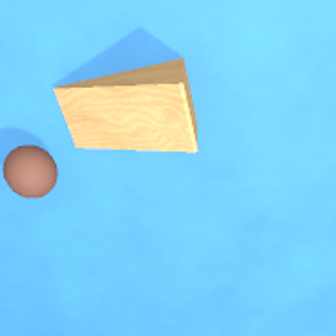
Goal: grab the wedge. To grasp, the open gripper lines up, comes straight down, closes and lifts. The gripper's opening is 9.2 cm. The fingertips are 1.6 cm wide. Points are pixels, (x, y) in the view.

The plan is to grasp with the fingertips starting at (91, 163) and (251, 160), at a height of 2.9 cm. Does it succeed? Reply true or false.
false
